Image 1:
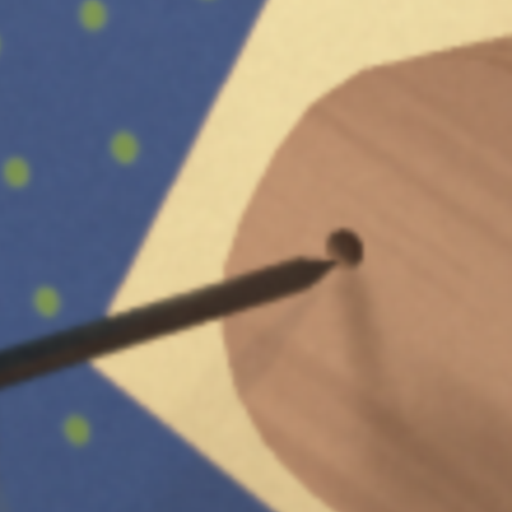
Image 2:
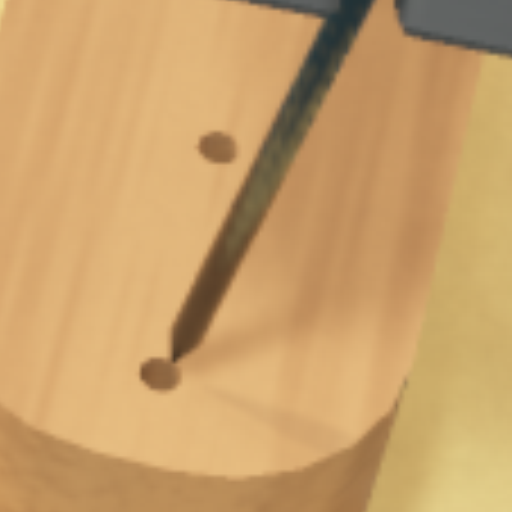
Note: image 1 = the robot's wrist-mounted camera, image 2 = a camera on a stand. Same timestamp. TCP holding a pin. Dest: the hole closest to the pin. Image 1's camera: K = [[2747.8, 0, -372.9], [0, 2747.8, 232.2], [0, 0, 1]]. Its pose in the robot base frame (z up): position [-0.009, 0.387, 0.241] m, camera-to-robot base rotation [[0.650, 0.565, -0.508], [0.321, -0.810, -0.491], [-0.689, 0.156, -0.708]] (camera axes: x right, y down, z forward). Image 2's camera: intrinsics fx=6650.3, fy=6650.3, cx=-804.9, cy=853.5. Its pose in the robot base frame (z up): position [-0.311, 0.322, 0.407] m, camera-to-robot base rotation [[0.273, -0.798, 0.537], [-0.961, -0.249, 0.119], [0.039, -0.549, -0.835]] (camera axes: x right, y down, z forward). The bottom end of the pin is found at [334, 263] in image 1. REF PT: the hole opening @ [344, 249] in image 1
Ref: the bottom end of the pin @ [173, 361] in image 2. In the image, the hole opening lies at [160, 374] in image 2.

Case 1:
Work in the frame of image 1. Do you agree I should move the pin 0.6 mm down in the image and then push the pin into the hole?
Not yet. That move goes the wrong way. Tilt the pin's tail end 8° towards the camera, pivoting on its tip. Shift the pin 0.6 mm up in the image. Then push it straight in.
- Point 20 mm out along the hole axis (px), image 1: [154, 310]
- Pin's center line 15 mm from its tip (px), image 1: [163, 318]
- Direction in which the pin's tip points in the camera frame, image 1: [0.78, -0.19, 0.60]
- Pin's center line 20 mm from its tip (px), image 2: [263, 180]
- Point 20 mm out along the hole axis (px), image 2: [217, 158]
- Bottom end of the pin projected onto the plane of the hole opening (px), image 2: [170, 372]
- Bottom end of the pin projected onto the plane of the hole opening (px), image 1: [344, 260]
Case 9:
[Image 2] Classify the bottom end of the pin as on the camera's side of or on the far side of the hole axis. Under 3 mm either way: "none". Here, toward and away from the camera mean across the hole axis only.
none
